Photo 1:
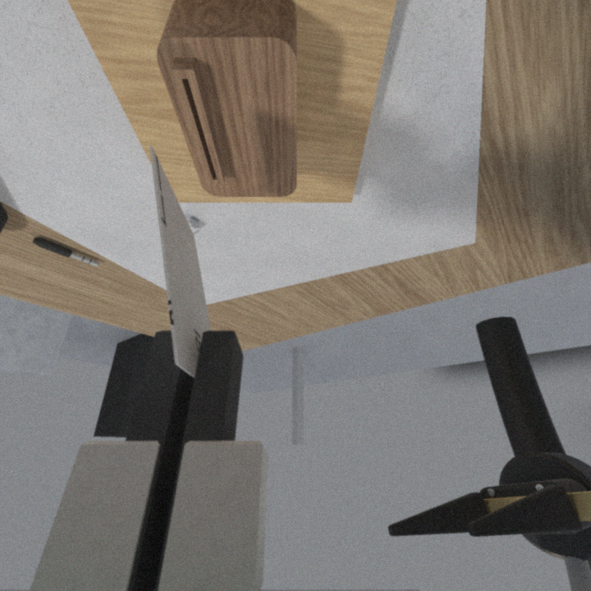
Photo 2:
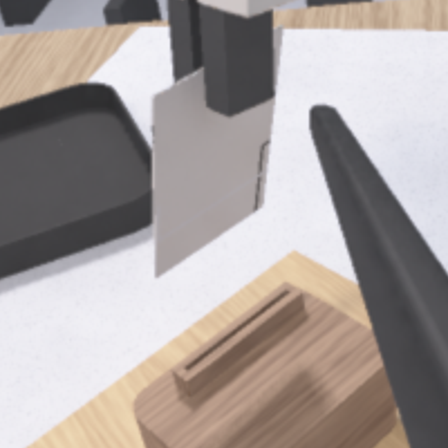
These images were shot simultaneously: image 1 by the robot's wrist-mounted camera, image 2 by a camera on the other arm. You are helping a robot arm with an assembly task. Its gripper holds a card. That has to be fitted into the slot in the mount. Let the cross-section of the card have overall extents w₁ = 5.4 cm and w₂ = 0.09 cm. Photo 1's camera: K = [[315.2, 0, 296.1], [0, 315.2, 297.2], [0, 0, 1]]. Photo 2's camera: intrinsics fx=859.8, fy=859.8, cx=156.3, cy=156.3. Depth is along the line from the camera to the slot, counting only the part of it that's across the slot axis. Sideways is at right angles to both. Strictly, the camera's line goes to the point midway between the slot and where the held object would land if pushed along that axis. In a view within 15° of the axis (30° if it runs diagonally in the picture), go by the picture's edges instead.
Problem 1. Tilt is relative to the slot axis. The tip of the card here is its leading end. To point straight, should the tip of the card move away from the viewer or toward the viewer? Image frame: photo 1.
toward
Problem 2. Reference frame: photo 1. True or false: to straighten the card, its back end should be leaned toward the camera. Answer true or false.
false
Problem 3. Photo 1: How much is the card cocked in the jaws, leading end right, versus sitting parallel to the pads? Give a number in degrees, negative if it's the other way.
-16
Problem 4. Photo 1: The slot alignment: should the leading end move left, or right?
right
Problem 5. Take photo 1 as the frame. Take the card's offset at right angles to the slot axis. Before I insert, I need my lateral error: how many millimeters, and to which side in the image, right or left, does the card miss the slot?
6 mm, left
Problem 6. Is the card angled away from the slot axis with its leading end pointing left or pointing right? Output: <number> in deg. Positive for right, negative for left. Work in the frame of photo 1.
-14
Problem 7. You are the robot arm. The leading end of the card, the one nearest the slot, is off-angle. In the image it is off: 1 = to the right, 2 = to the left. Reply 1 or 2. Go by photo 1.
2
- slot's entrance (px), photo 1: (202, 137)
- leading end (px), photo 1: (175, 198)
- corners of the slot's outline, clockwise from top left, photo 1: (181, 78), (187, 78), (217, 179), (212, 179)
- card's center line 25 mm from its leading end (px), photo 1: (182, 241)
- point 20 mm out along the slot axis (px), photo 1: (196, 165)
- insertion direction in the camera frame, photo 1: [0.00, -0.90, 0.44]
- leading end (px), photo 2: (211, 241)
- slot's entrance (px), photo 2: (238, 328)
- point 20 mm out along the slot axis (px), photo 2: (231, 290)
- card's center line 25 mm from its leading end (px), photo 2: (213, 195)
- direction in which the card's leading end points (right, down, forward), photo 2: [0.01, 0.71, 0.70]
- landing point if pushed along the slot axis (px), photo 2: (227, 320)
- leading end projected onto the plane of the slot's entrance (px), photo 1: (189, 136)
